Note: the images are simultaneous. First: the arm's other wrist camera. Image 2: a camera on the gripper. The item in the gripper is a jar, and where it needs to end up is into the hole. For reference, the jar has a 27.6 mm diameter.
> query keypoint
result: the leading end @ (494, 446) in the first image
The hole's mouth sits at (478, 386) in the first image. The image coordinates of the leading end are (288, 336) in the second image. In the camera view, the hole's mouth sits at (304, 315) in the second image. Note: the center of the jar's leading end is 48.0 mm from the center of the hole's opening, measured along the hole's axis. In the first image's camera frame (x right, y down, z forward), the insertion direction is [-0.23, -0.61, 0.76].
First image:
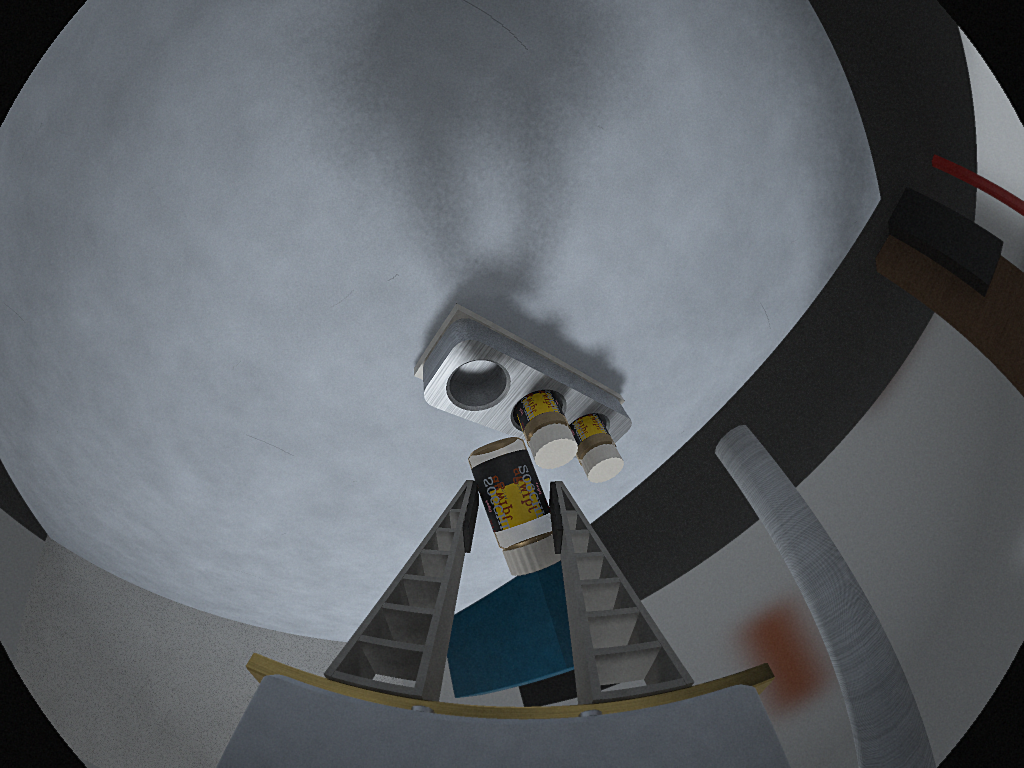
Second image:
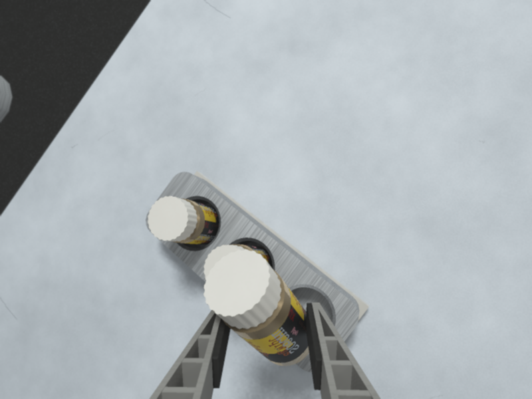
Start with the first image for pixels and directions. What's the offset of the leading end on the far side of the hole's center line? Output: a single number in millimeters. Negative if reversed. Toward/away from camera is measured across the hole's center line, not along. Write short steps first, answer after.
The first image: leading end at (494, 446), hole at (478, 386)
The second image: leading end at (288, 336), hole at (304, 315)
Let g be the gap along the axis, d the offset away from the first image's camera, and s the offset to the right in the first image
s ≈ 0.2 mm
In the first image it looks 29.0 mm out along the axis: 0.64 g + 0.77 d = 29.0
In the second image it looks 12.1 mm out along the axis: 0.22 g - 0.6 d + 0.77 s = 12.1
Solving: g = 48.1 mm, d = -2.3 mm
So: -2.3
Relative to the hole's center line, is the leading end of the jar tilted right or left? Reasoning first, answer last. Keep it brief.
Leading end at (494, 446)
50 mm back along its center line: (531, 547)
If it were straight, that would be at (520, 540)
The difference has a component of 10.4 px right
At about 2.4 px/mm, that's 10.4 / 2.4 = 4.3 mm
Its back end leans asin(4.3 / 50) = 5° that way, so its leading end points left
So: Left
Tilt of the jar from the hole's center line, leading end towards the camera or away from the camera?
Towards
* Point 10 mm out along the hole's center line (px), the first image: (481, 397)
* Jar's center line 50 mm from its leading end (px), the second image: (246, 291)
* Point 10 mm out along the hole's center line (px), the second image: (301, 318)
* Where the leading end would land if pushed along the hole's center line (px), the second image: (304, 319)
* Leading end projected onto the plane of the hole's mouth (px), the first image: (478, 383)
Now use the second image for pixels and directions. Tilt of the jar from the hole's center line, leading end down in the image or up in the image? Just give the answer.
Down
